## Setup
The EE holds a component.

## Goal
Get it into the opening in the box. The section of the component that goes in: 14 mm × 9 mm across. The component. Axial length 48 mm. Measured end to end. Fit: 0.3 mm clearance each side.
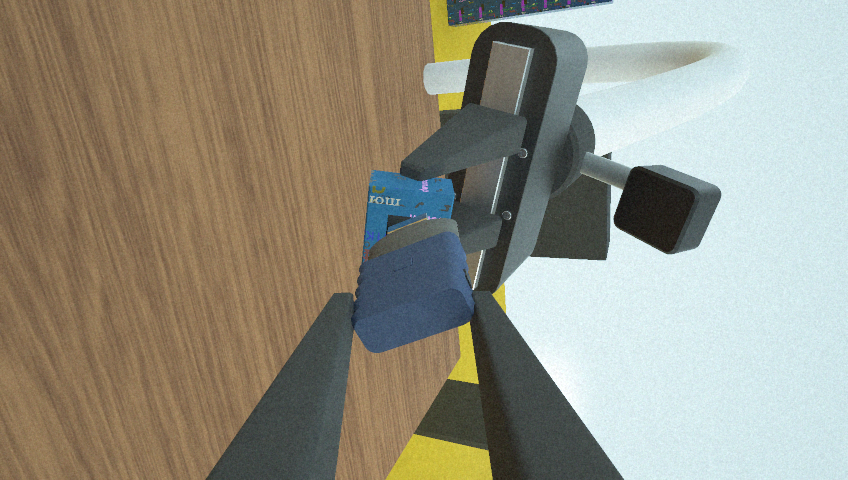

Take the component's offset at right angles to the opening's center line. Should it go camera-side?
No.
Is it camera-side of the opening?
Yes.
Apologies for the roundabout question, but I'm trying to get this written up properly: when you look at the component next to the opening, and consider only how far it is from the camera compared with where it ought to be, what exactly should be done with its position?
Move it farther from the camera
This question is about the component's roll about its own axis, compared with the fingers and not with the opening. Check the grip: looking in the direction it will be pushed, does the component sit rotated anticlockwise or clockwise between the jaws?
It sits rotated anticlockwise between the jaws.
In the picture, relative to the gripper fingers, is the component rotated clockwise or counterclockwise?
It's rotated counterclockwise.
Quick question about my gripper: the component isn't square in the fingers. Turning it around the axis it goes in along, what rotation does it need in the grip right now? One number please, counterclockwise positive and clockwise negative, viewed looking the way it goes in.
-23°
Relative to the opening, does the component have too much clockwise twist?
No.
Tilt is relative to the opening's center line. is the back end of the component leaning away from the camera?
yes
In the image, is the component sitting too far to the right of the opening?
Yes
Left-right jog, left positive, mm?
2 mm
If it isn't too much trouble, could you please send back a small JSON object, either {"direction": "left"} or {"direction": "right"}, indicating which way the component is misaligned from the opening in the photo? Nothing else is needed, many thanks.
{"direction": "right"}
